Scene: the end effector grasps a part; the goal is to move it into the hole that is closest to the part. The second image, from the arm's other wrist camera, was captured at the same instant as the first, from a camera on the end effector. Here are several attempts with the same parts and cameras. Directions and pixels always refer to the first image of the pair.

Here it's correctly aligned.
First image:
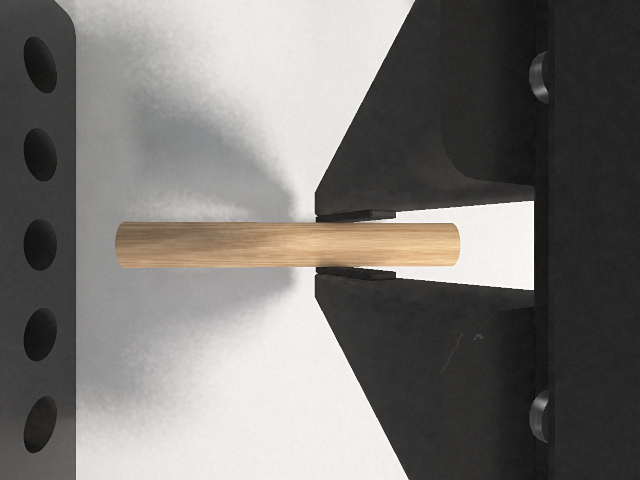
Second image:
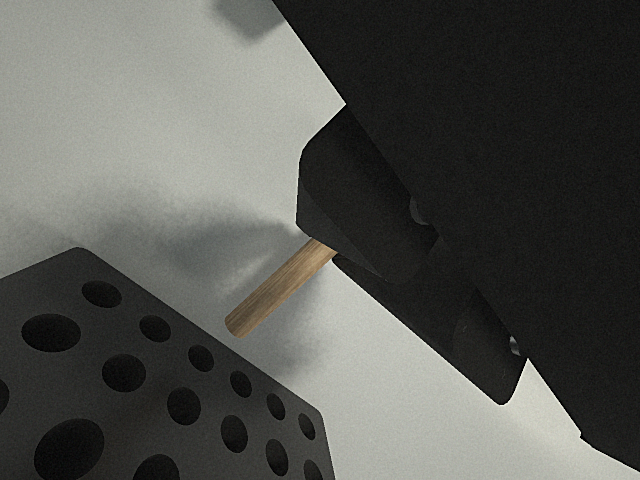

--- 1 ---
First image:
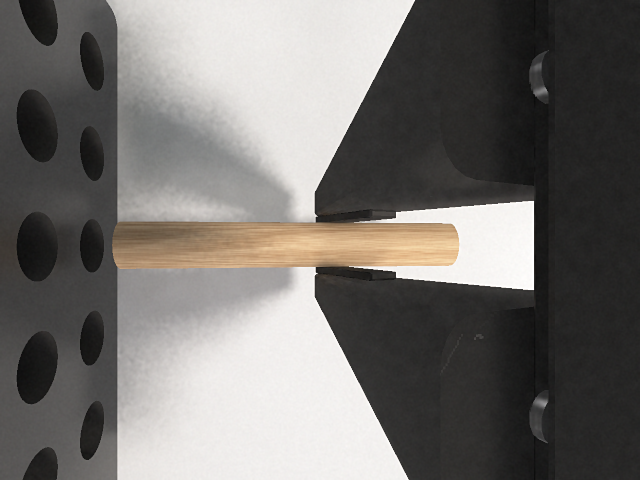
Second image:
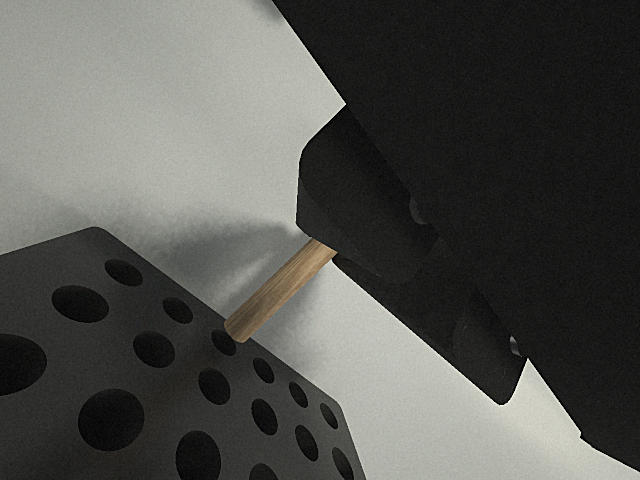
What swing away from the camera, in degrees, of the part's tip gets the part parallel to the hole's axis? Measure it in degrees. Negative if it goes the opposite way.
0.3
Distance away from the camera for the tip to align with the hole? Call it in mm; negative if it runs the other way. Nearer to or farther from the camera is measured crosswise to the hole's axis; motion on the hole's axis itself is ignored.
-0.1
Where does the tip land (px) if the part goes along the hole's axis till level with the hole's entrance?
(93, 245)
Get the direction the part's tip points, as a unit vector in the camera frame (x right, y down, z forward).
[-0.99, 0.00, -0.14]

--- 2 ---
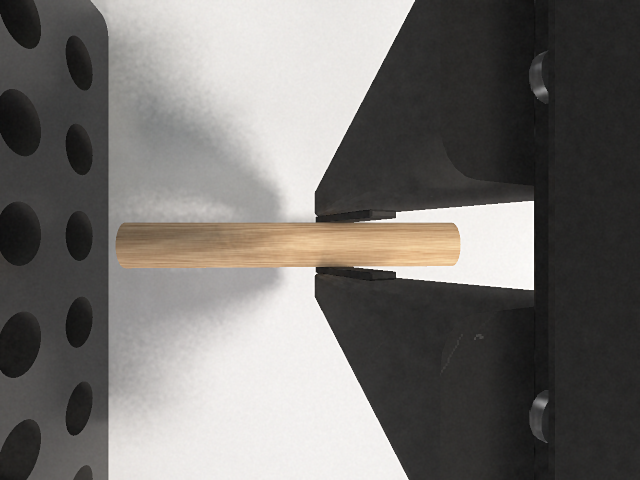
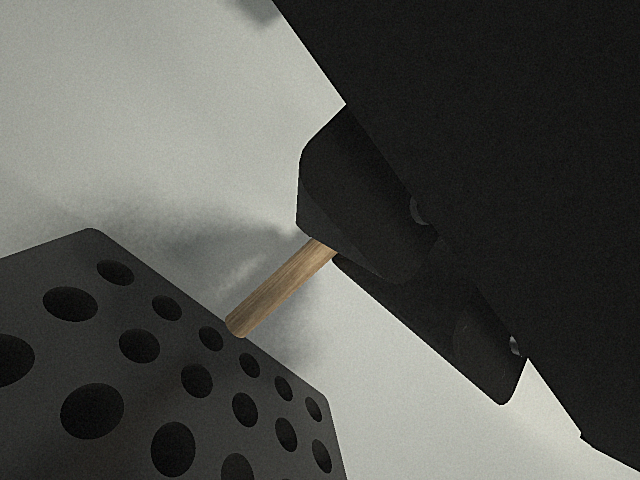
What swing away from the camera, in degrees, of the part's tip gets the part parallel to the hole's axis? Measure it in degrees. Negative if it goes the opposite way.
-0.6
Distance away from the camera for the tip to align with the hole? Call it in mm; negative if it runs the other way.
2.7
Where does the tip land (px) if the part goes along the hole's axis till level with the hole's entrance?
(74, 245)
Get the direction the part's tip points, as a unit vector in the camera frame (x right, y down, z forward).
[-1.00, 0.00, -0.07]

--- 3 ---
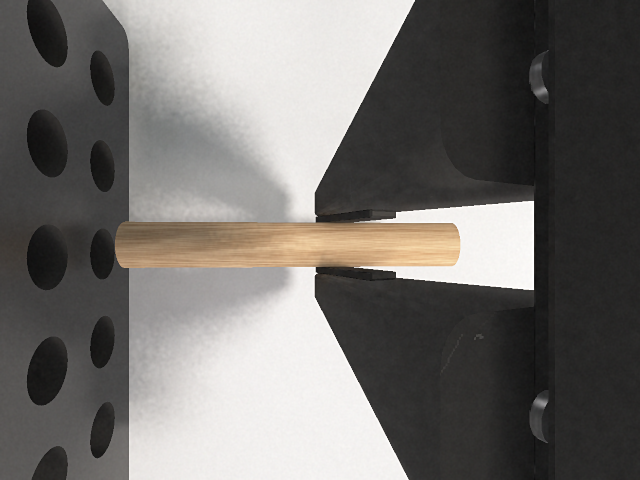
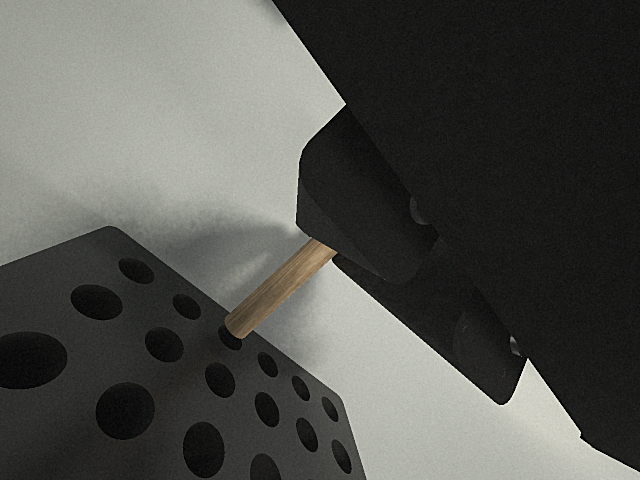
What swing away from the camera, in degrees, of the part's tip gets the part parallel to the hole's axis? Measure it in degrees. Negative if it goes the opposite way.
0.0
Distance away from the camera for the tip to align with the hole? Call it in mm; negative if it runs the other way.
1.0
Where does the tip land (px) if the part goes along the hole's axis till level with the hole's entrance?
(101, 244)
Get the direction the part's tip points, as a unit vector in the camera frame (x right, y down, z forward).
[-1.00, 0.00, -0.08]
